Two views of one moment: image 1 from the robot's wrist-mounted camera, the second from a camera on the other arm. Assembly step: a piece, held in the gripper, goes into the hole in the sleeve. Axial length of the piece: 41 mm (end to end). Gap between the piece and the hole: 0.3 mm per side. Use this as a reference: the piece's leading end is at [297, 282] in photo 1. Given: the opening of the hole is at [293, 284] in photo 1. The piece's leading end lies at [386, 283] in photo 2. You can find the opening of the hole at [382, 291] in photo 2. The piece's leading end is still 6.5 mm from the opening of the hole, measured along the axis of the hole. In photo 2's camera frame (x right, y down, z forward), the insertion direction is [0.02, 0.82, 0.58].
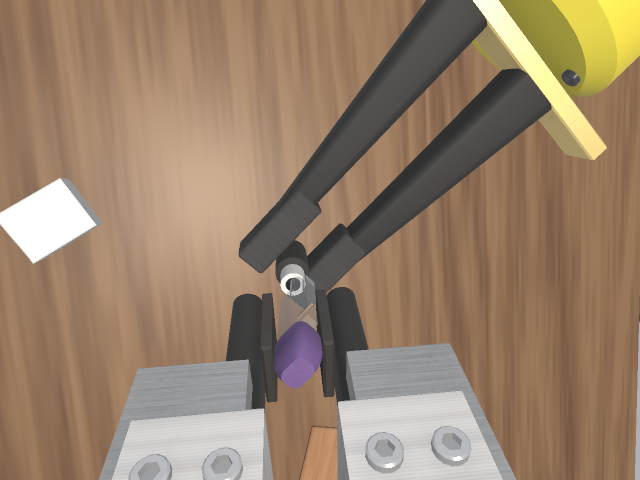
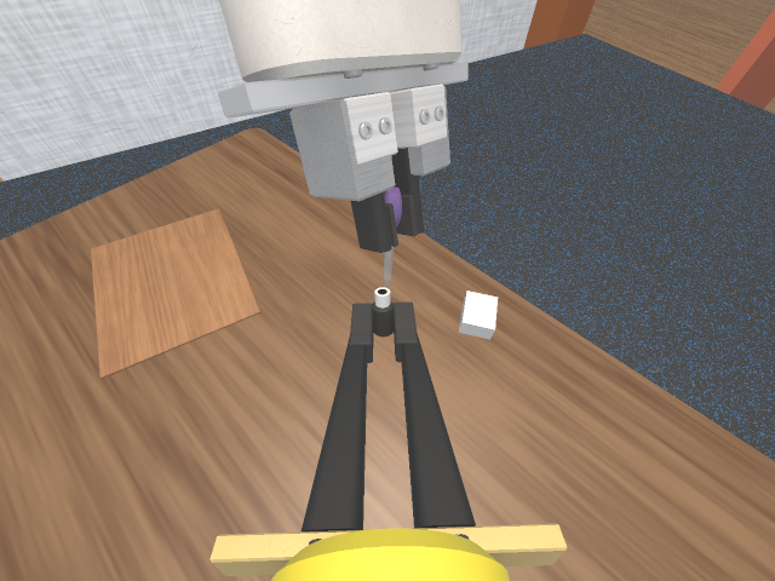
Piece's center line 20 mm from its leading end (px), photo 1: [297, 317]
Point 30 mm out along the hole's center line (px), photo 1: [296, 346]
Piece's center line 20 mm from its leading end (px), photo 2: [389, 242]
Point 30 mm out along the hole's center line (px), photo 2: [380, 230]
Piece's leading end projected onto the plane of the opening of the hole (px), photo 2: [386, 296]
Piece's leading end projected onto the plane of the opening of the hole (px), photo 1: [296, 272]
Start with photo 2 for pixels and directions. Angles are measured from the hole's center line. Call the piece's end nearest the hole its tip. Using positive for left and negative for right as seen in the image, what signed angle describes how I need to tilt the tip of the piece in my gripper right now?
-4°
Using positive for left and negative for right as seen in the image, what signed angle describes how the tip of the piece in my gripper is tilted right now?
4°
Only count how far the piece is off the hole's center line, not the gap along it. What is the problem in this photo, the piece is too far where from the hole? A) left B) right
B
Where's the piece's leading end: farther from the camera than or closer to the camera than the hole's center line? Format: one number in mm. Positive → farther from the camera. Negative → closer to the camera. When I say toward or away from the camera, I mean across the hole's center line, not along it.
-3.3
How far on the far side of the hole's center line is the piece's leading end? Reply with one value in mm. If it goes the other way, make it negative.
-3.3
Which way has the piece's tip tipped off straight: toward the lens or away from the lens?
Away from the lens, by 2°.
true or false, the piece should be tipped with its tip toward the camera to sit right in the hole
true
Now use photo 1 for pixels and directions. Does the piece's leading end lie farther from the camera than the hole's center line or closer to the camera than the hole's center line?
Closer
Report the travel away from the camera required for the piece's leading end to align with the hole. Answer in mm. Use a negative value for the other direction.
+3.6
